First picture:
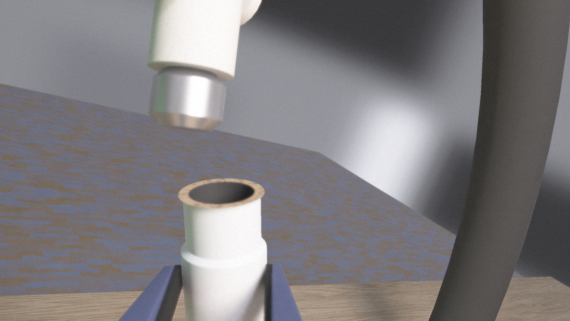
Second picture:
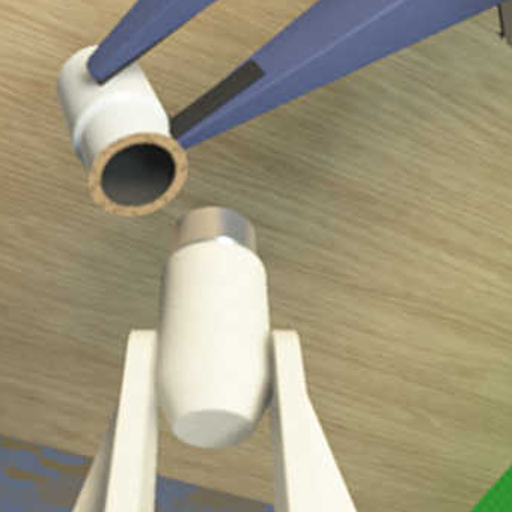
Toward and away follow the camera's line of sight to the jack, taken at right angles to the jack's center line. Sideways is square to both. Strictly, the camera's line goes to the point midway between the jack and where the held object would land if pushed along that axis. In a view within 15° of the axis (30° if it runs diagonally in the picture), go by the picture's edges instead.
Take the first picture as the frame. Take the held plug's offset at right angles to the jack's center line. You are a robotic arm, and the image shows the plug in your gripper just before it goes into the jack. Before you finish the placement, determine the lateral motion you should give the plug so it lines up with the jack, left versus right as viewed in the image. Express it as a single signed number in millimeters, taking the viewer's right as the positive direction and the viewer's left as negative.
+8.6 mm
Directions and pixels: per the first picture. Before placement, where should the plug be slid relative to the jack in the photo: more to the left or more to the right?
It should be slid more to the right.
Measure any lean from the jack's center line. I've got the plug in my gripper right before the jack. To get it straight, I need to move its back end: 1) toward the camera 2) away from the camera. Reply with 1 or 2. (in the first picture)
1
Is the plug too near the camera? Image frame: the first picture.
Yes
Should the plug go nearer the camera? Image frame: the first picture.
No
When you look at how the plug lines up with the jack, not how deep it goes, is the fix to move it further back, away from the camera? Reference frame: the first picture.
Yes
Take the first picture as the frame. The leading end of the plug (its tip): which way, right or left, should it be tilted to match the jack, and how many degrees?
Right, 9.3°
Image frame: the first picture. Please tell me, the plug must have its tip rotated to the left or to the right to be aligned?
To the right.
